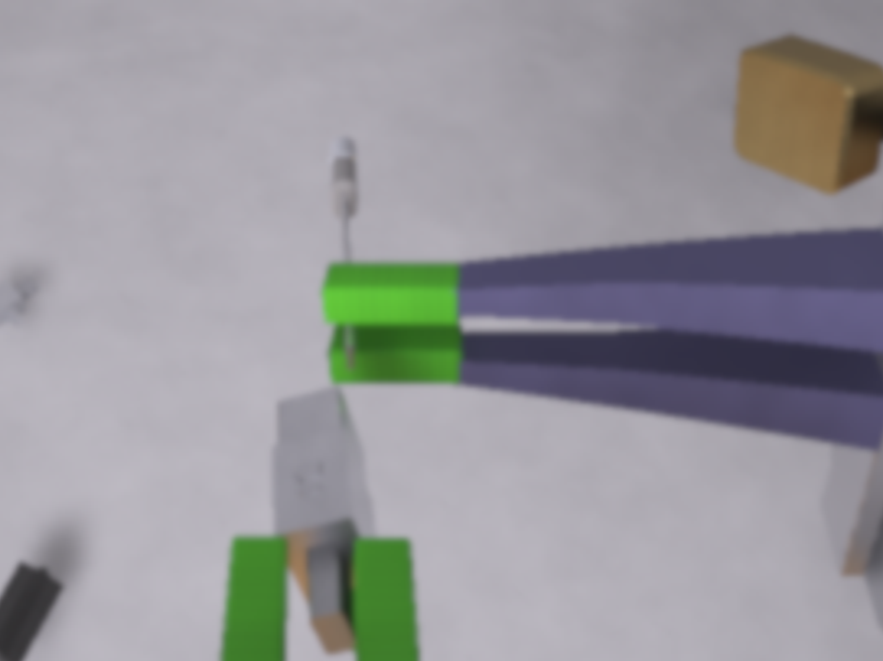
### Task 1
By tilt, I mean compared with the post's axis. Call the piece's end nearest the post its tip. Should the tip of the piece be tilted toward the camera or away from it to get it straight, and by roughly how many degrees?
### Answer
Away from the camera, 2°
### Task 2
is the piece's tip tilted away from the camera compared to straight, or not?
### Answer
no
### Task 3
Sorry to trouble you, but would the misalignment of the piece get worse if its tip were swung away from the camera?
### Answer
No
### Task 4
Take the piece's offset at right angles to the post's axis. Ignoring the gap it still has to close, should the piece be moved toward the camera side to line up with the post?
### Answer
No
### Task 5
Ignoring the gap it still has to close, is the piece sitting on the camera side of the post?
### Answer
Yes
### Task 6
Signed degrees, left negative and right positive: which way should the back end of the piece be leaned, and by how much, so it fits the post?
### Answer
-2°
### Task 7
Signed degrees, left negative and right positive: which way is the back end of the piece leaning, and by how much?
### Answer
+2°
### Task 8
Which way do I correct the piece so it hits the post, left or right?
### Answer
right
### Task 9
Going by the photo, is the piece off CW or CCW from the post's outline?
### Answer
It's off 17° CCW.
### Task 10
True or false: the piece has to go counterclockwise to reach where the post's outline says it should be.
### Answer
False.
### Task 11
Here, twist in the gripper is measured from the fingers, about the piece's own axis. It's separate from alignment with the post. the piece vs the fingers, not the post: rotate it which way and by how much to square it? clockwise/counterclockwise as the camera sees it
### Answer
clockwise, 17°
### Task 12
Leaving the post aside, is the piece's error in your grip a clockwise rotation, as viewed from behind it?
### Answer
No
